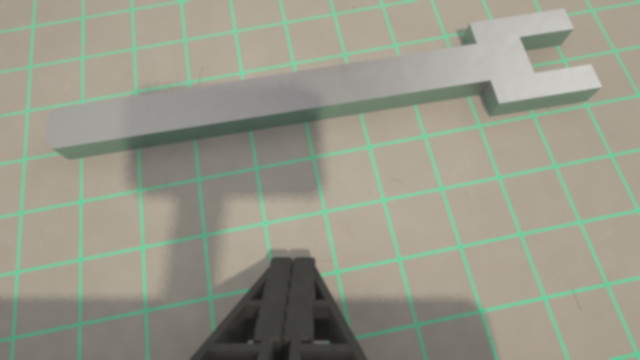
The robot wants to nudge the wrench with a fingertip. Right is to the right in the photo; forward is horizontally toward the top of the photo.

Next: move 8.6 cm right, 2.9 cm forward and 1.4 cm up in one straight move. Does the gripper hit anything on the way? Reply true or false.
false
